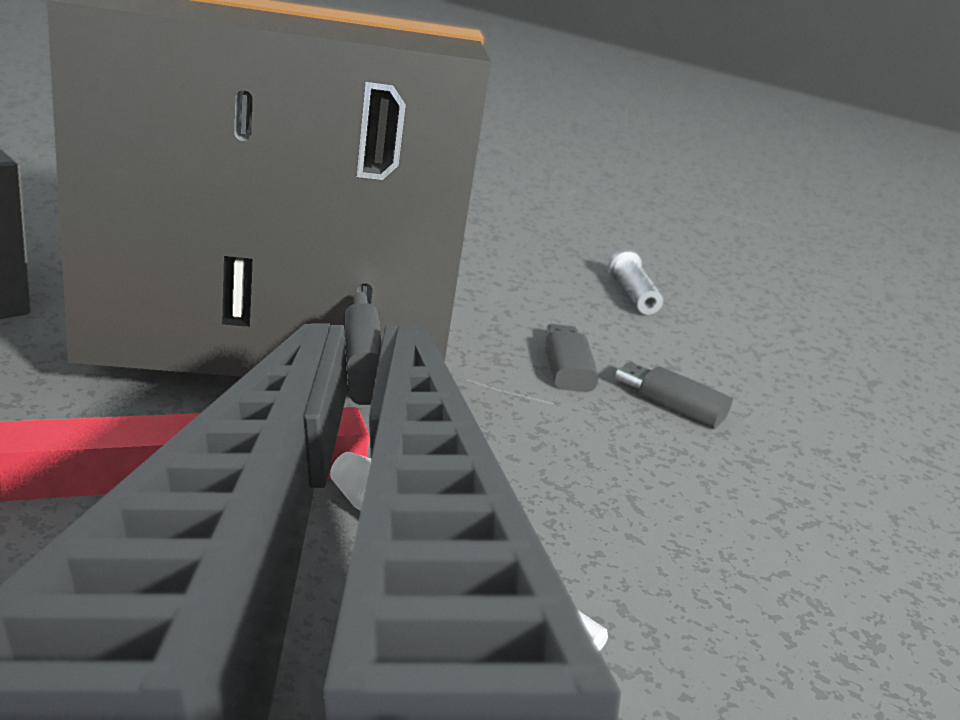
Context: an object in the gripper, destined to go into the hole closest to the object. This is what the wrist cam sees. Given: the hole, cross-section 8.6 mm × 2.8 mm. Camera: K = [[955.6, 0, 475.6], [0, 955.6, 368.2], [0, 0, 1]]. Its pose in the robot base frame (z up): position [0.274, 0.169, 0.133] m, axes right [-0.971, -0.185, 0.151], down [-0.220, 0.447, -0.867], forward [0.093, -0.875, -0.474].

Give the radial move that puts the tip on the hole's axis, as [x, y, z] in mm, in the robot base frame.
[-0.4, -0.1, 0.5]

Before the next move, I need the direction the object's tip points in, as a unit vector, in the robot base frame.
[0.32, -0.95, -0.01]

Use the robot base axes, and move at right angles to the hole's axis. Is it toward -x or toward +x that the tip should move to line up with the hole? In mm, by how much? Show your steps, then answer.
Move to the right ≈ 0.5 mm, along [-0.96, -0.28, 0.09]
Move away from the viewer ≈ -0.5 mm, along [-0.08, -0.02, -1.00]
x: 0.5 × -0.96 + -0.5 × -0.08 = -0.4 mm
So: 0.4 mm -x

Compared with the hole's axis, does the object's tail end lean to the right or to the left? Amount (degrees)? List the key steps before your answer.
Tip at (360, 311)
20 mm back along its center line: (364, 362)
If it were straight, that would be at (360, 363)
The difference has a component of 4.4 px to the right
At about 5.96 px/mm, that's 4.4 / 5.96 = 0.7 mm
Its tail end leans asin(0.7 / 20) = 2° that way, so its tip points to the left
So: 2 degrees right

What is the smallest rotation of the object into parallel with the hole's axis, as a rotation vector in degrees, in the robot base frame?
[-1, 0, -2]

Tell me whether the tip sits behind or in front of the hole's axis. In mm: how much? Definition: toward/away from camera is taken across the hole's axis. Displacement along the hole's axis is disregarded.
0.5 mm behind

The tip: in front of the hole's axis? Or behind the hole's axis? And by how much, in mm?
0.5 mm behind

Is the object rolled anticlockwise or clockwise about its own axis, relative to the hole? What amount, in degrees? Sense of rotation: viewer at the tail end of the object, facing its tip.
8 degrees anticlockwise

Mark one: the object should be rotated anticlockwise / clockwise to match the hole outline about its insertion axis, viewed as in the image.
clockwise
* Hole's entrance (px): (363, 304)
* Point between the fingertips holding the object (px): (366, 357)
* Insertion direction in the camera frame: [-0.10, -0.49, 0.87]
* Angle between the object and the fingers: 8 degrees
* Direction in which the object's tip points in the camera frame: [-0.14, -0.48, 0.87]
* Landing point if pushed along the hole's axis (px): (360, 306)
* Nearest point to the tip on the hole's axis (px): (363, 309)
